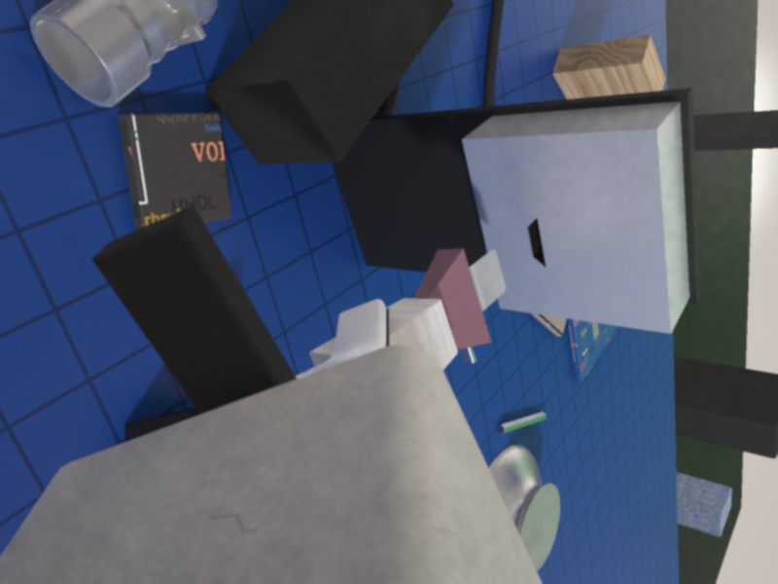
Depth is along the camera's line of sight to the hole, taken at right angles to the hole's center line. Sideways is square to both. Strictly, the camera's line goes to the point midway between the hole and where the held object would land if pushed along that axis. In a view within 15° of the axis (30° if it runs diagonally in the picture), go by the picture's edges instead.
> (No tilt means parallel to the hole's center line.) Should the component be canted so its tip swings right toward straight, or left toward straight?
Left

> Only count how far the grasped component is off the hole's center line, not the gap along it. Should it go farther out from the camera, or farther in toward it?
Farther in toward the camera, 3.7 mm.

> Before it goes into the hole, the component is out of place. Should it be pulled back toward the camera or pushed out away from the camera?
Pulled back

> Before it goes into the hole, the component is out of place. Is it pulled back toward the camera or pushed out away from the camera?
Pushed out

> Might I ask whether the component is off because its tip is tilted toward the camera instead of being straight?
No

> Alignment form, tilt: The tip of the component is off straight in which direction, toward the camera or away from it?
The tip is off straight by 2° away from the camera.

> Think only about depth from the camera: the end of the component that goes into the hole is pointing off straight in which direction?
Away from the camera

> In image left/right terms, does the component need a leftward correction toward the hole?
No

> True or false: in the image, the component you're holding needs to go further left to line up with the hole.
False

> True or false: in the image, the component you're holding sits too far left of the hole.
True

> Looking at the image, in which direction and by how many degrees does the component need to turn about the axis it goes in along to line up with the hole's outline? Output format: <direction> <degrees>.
clockwise 8

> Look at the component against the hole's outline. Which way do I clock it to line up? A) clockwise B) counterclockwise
A

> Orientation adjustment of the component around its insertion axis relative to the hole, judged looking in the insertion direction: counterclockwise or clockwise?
clockwise
